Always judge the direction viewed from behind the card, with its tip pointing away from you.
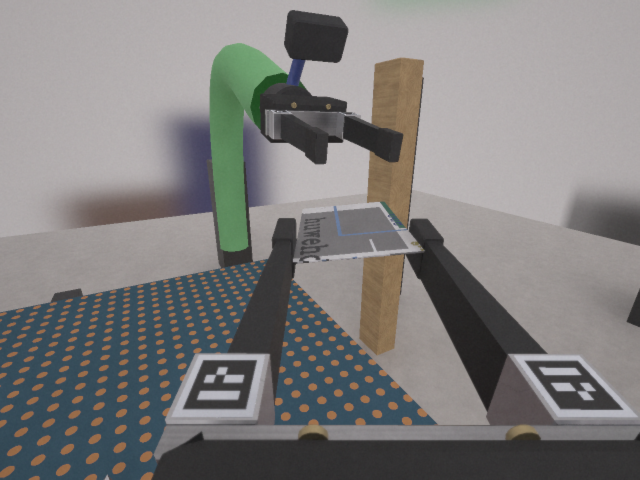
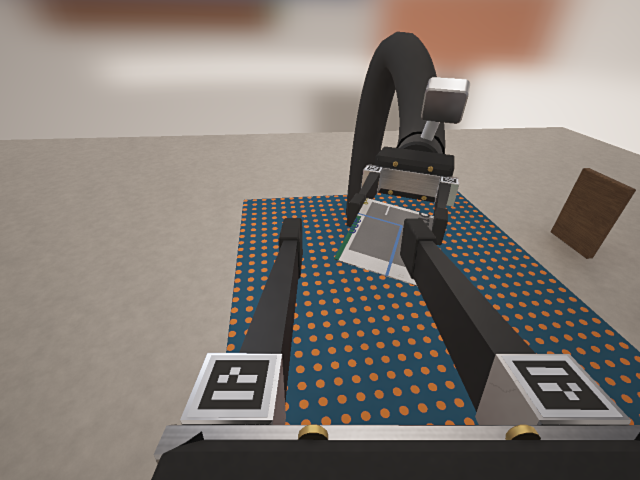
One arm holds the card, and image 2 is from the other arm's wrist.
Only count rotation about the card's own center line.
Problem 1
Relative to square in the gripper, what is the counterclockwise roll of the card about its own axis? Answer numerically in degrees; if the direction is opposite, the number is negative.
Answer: 6
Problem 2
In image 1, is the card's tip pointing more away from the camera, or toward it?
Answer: away
